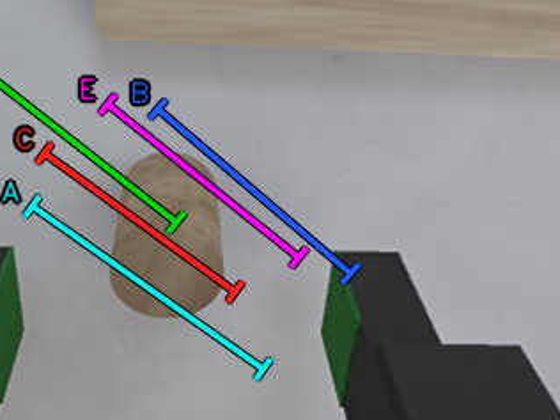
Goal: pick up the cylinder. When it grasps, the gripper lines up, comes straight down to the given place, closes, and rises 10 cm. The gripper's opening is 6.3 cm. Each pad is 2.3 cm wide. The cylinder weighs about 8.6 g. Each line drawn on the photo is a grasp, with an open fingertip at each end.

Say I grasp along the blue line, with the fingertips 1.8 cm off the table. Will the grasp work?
No
